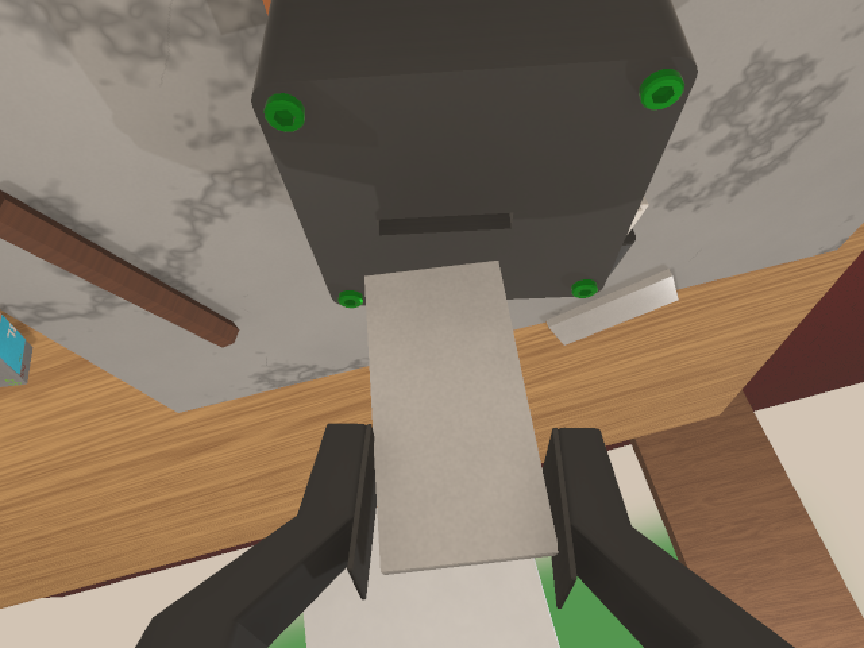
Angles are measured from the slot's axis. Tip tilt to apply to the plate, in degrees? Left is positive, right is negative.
-5°
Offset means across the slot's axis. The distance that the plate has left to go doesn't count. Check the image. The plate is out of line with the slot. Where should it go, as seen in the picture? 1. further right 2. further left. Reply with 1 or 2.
1
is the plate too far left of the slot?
yes
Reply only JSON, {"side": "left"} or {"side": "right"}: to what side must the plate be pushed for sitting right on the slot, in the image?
{"side": "right"}
